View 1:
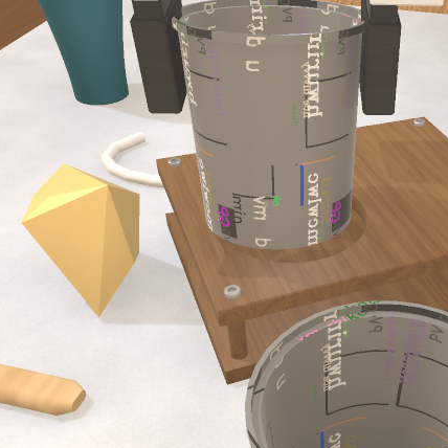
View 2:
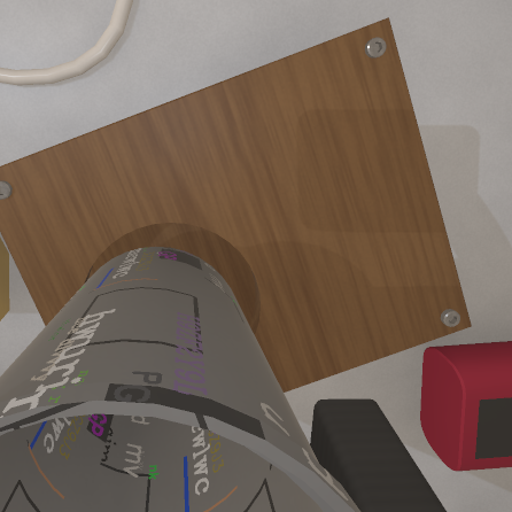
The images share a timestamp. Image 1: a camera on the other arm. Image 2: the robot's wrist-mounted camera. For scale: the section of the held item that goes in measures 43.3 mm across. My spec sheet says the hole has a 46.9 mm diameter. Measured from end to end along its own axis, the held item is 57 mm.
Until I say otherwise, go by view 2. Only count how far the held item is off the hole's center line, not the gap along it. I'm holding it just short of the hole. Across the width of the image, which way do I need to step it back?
To the right.
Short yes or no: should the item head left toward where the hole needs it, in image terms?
No
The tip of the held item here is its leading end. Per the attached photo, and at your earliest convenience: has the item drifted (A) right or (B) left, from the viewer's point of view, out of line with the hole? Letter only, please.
B
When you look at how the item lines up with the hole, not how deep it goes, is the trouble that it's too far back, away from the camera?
Yes
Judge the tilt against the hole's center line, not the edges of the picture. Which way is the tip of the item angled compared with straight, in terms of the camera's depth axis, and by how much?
Away from the camera, 7°
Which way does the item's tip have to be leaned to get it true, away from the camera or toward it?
Toward
